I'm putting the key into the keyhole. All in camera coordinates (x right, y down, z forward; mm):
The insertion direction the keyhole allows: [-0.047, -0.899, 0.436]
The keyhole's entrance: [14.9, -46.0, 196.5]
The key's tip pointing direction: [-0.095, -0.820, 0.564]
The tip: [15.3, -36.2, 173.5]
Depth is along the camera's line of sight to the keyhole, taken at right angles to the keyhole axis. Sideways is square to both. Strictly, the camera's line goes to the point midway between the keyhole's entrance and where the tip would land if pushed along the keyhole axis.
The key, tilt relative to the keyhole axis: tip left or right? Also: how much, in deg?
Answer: left, 4°
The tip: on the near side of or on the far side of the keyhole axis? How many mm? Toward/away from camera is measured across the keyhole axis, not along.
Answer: near side, 16.3 mm
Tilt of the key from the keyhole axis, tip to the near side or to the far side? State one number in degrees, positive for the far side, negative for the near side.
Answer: 8
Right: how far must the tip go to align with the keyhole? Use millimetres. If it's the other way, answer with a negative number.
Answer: -1.8
